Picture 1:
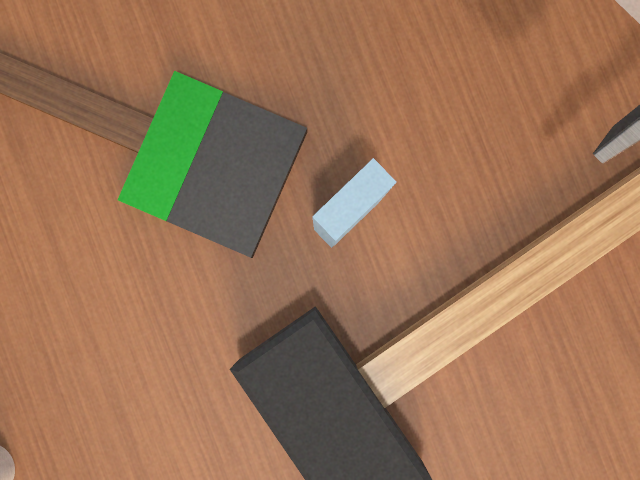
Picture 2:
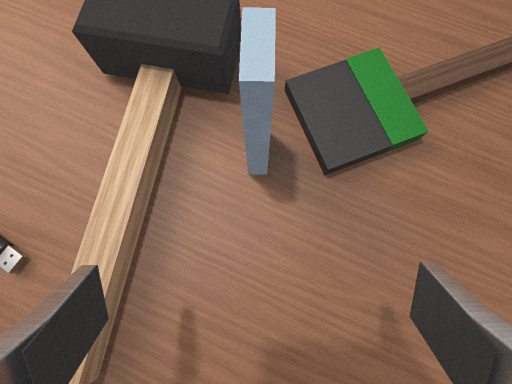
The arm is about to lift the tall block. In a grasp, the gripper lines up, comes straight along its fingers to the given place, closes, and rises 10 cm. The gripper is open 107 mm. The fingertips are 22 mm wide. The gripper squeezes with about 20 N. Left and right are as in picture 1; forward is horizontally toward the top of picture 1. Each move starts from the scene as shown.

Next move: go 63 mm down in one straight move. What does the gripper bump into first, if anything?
Nothing

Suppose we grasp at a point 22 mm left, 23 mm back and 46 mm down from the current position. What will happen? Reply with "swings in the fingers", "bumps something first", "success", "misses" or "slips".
misses

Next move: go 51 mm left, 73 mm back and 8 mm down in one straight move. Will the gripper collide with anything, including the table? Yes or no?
No

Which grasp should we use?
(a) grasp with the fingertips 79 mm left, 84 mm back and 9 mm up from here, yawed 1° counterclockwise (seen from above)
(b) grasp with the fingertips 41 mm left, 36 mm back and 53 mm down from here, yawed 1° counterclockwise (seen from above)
(a)

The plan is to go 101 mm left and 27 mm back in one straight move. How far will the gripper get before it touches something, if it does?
About 91 mm

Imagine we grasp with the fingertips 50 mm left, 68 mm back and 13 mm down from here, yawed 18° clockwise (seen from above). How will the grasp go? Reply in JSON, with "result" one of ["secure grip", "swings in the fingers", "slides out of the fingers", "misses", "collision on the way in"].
{"result": "secure grip"}

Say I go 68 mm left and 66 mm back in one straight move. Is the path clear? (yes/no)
yes

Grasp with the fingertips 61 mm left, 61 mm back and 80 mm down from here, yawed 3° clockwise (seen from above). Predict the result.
A finger hits the paintbrush on the way in.
